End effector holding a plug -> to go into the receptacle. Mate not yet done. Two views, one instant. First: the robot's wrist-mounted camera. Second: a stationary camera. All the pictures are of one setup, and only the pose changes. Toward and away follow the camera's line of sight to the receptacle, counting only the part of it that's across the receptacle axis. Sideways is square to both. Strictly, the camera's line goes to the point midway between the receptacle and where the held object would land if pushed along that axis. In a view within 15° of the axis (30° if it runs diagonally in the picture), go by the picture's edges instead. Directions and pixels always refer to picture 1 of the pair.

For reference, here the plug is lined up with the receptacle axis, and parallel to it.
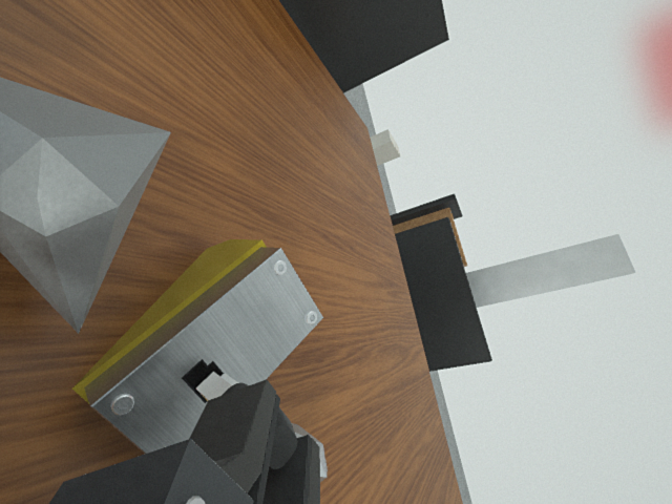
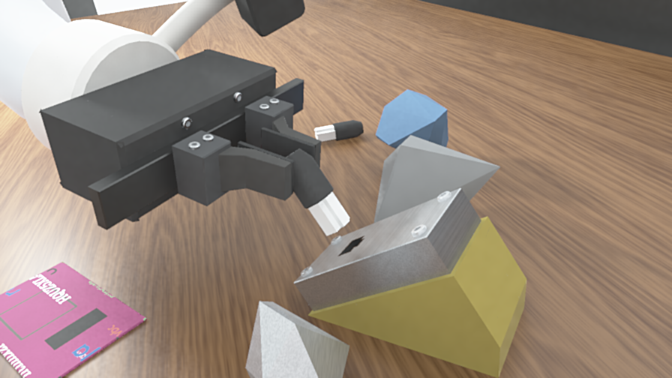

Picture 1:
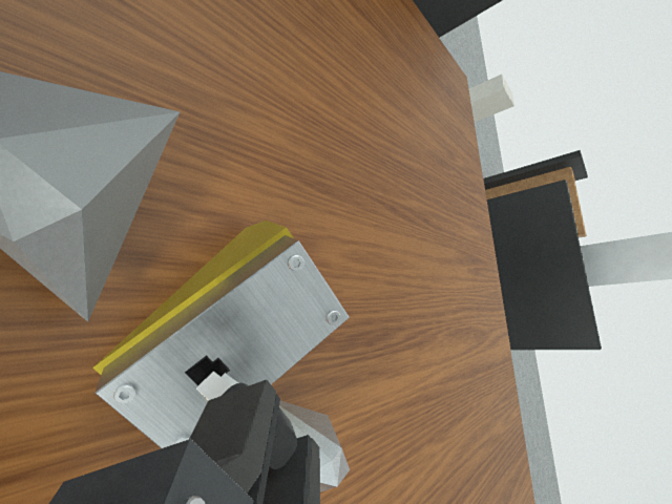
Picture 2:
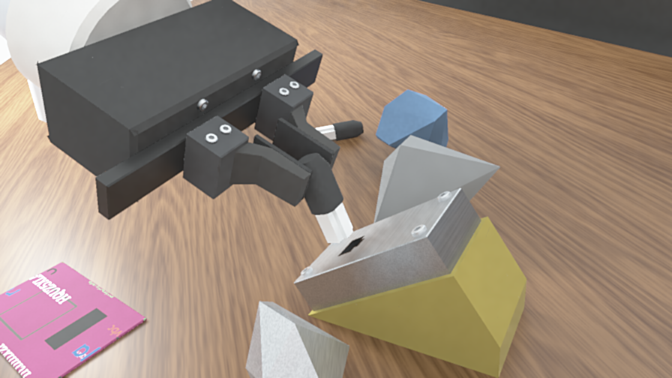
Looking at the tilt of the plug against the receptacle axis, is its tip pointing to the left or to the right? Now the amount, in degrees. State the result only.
Left, 16°
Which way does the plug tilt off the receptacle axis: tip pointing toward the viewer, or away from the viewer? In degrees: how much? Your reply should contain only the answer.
Away, 4°
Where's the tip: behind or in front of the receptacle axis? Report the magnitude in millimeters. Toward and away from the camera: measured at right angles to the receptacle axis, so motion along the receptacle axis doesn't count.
Behind, 1.9 mm
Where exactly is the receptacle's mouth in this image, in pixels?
(208, 376)
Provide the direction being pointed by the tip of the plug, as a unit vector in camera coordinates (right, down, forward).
[-0.66, -0.03, 0.75]

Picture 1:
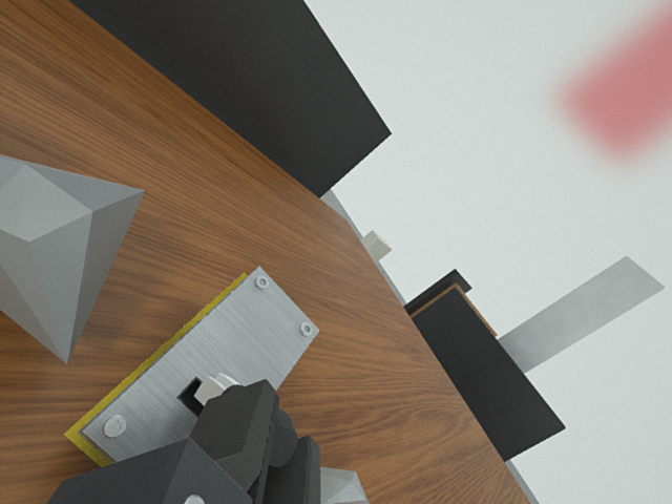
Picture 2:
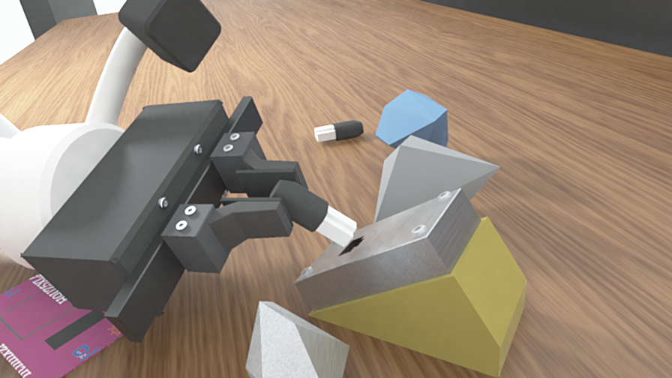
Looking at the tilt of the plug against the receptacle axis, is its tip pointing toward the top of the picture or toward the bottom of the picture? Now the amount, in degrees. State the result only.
Up, 25°
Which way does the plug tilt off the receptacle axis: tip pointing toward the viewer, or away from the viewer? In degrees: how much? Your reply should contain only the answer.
Toward, 1°
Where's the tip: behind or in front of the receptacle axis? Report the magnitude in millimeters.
Behind, 2.9 mm
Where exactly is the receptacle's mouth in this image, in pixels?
(201, 400)
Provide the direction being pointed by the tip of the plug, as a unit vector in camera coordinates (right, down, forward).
[-0.66, -0.03, 0.75]

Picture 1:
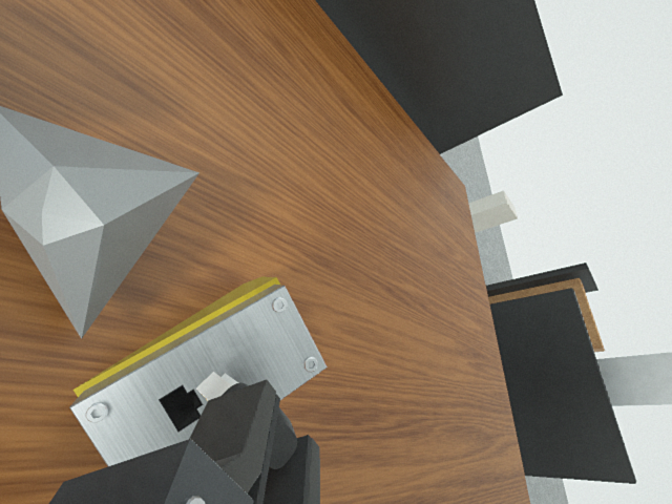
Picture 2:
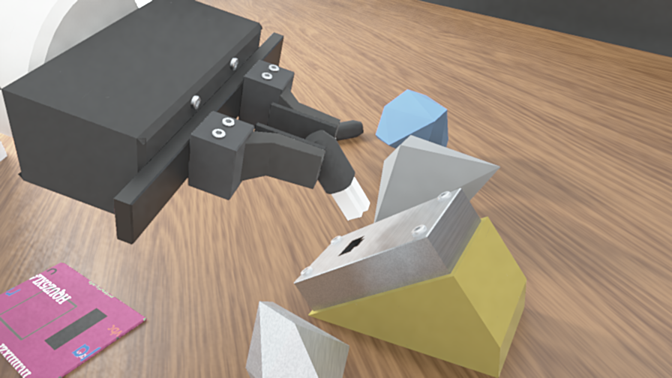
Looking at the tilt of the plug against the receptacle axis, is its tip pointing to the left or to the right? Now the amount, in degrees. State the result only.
Left, 17°
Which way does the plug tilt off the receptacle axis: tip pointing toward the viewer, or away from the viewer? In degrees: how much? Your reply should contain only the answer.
Toward, 7°
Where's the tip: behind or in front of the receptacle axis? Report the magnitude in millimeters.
In front, 7.0 mm
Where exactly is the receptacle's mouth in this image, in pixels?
(180, 408)
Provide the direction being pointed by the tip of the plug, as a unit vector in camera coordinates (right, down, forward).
[-0.66, -0.03, 0.75]

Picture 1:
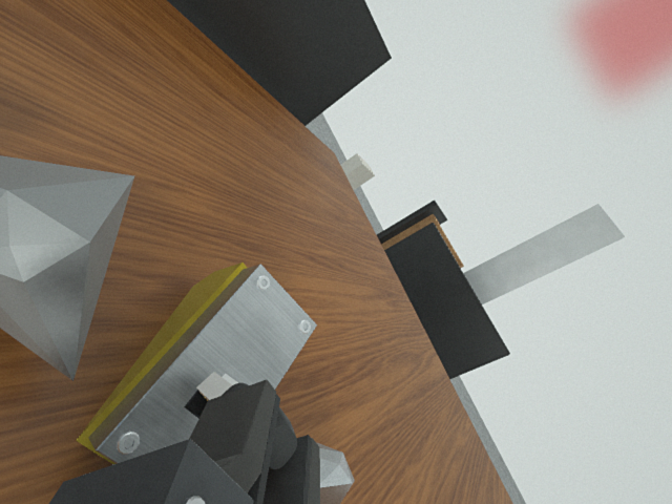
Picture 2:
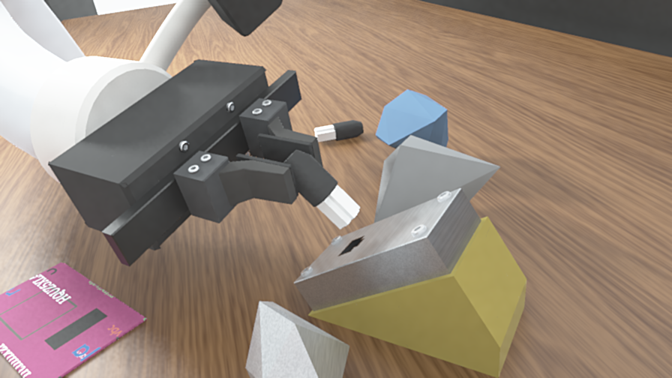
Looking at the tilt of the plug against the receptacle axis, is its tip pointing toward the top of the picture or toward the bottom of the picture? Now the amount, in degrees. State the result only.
Up, 10°
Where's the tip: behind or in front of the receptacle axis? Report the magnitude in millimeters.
In front, 4.3 mm
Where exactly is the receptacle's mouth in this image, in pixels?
(207, 407)
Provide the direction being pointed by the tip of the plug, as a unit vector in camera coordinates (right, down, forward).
[-0.66, -0.03, 0.75]

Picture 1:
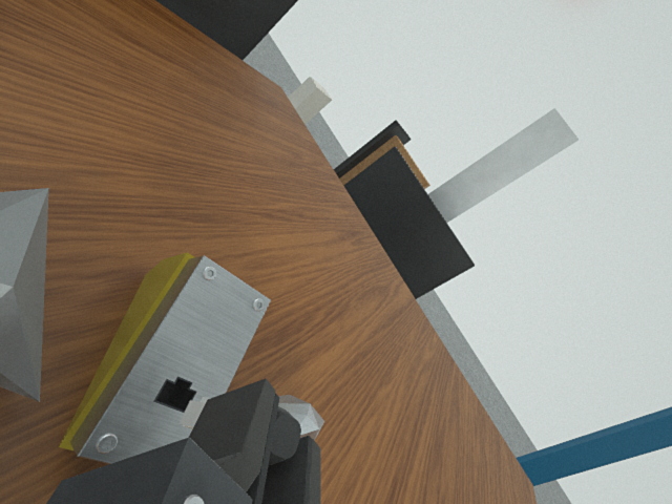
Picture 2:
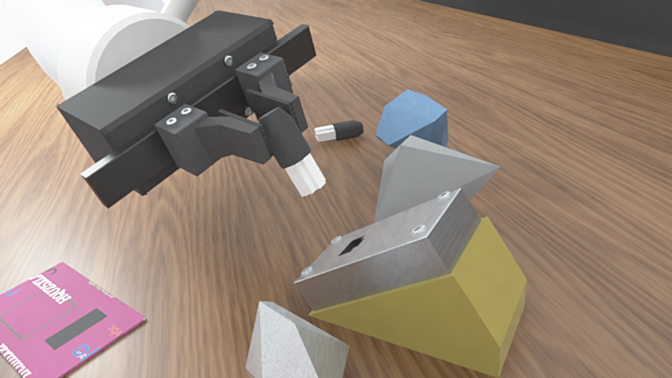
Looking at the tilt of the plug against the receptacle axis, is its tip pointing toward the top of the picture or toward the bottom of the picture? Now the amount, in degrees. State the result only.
Down, 8°
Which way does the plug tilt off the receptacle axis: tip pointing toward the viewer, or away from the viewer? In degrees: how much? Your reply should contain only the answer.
Toward, 3°
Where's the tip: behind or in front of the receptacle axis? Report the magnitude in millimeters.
In front, 2.7 mm
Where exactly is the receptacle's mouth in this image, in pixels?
(176, 396)
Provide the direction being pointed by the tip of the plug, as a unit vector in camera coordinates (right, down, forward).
[-0.77, 0.18, 0.61]
